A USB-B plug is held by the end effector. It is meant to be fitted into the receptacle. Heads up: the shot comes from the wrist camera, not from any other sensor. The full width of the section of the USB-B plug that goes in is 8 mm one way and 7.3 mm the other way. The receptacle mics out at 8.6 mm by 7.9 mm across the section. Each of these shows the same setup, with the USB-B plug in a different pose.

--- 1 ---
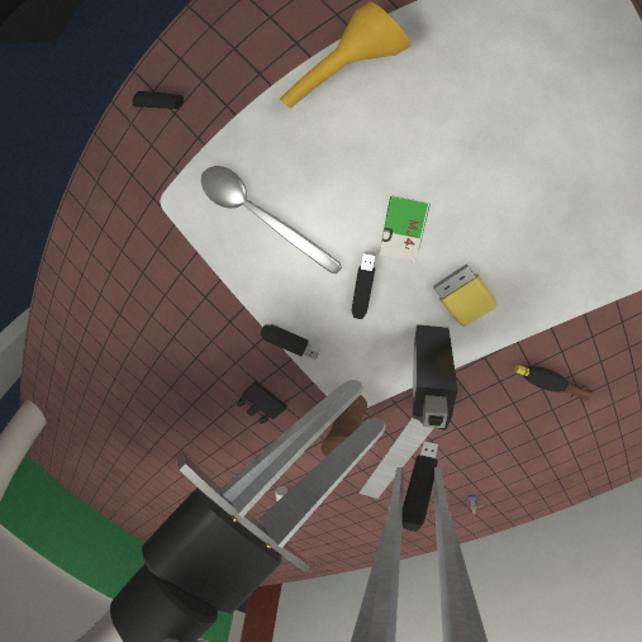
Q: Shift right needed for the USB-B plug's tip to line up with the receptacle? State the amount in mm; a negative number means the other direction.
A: 3.5

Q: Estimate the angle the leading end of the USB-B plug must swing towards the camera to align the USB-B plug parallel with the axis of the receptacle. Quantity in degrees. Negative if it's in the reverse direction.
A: 1

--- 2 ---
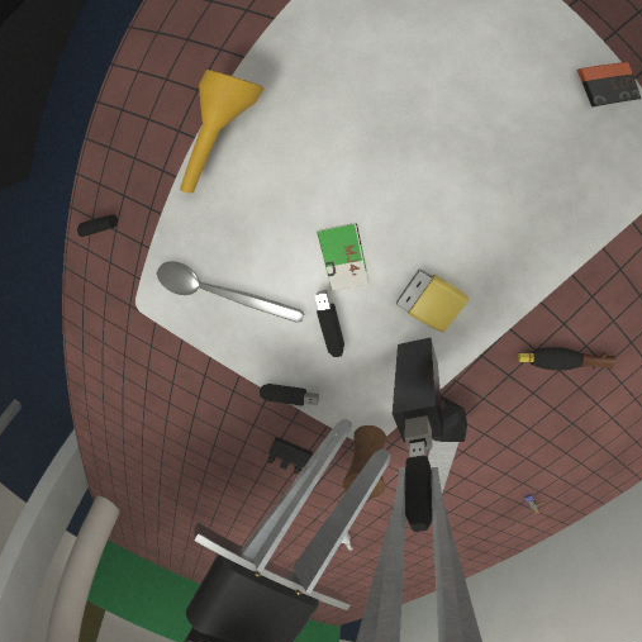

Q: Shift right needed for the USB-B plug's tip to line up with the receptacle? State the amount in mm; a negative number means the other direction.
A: 0.2

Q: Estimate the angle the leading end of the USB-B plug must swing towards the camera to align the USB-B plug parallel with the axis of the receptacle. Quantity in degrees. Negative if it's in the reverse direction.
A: 0

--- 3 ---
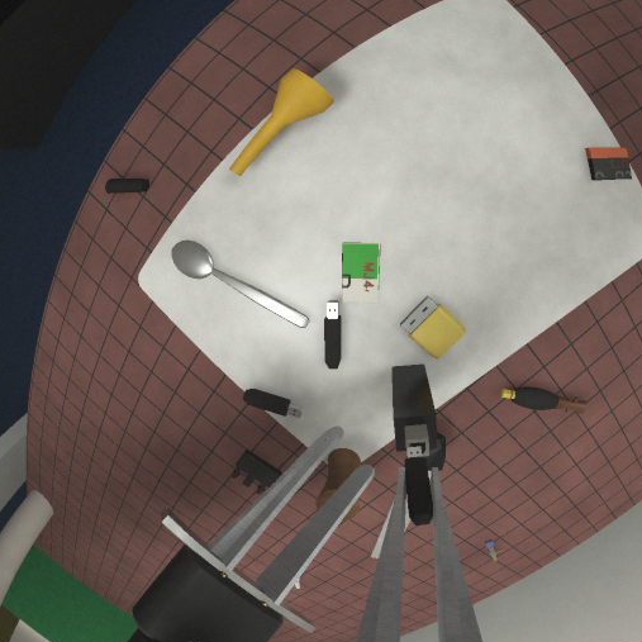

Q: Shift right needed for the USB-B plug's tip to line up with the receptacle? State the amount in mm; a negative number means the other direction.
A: 2.2

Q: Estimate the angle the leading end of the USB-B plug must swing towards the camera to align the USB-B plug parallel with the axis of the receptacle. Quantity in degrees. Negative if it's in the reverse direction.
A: 0

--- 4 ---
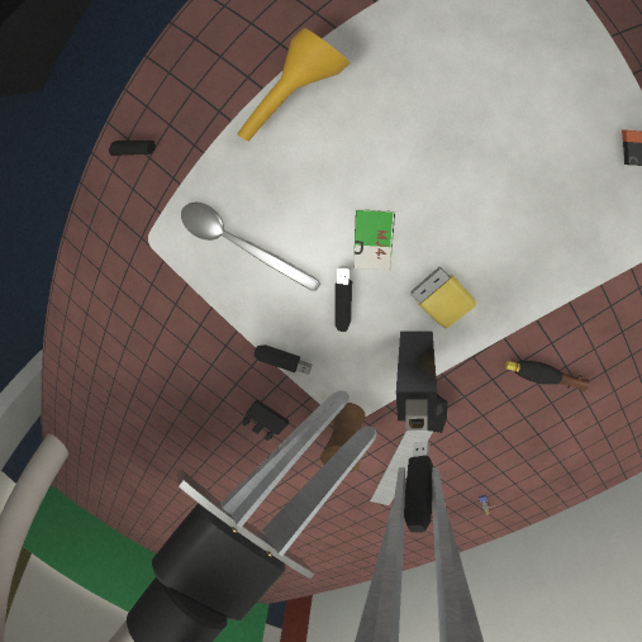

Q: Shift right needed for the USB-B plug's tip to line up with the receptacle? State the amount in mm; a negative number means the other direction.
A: -3.3

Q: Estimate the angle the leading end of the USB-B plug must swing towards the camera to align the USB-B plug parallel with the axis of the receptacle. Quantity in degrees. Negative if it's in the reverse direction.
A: -2

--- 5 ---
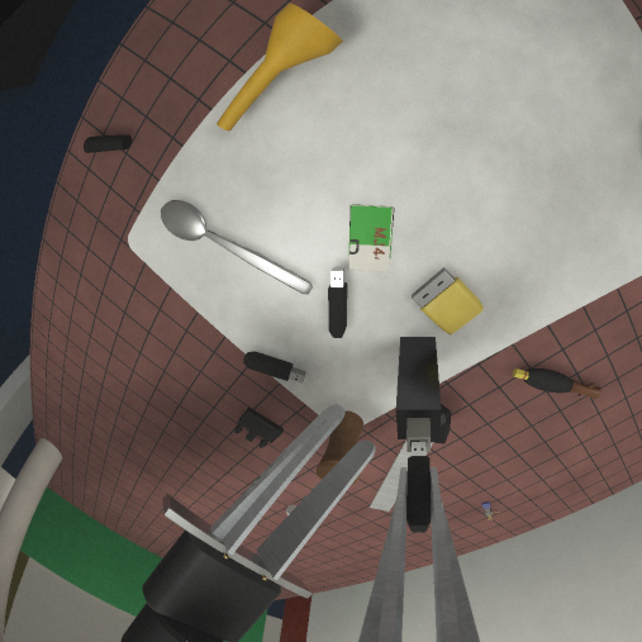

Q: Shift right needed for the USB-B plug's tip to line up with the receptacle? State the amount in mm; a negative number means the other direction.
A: 0.0

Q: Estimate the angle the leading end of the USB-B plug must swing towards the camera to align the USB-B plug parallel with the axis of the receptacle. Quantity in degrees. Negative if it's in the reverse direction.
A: 0

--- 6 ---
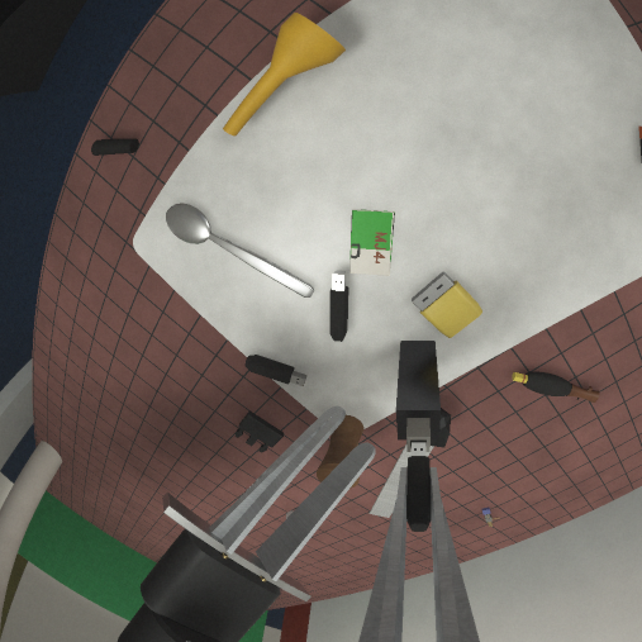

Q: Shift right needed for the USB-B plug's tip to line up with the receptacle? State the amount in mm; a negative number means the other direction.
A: 0.0

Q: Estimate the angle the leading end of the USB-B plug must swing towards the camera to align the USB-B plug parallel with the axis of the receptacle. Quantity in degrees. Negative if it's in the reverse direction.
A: 0

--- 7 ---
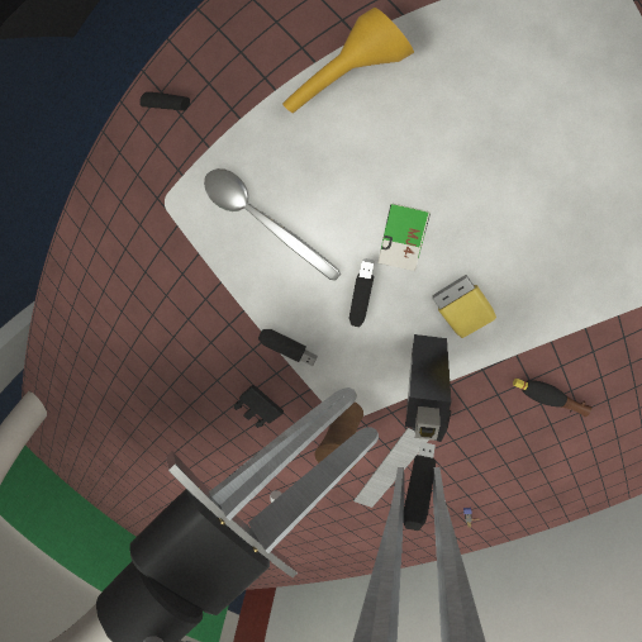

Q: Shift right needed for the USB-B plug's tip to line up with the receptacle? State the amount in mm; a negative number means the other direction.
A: -0.2

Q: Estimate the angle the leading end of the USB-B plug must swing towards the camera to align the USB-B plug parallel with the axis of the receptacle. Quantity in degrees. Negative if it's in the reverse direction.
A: 2

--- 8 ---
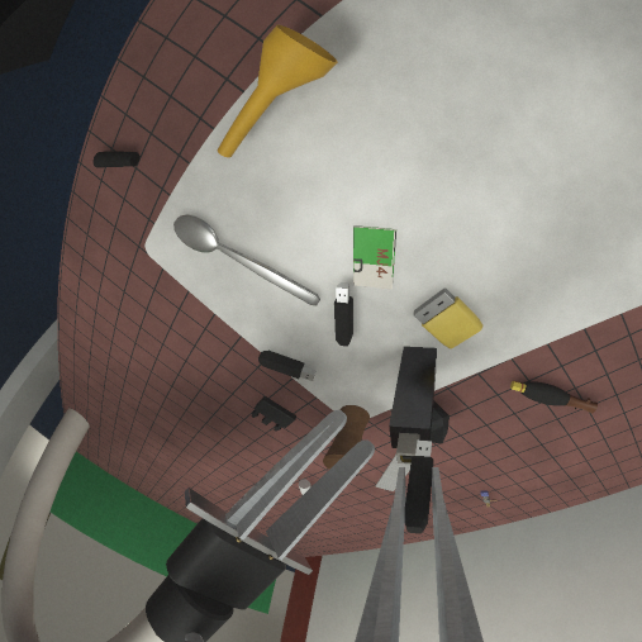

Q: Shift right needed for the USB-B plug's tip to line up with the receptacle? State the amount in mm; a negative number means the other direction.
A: -9.1

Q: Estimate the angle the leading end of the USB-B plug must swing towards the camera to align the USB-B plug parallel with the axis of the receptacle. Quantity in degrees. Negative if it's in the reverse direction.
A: 3
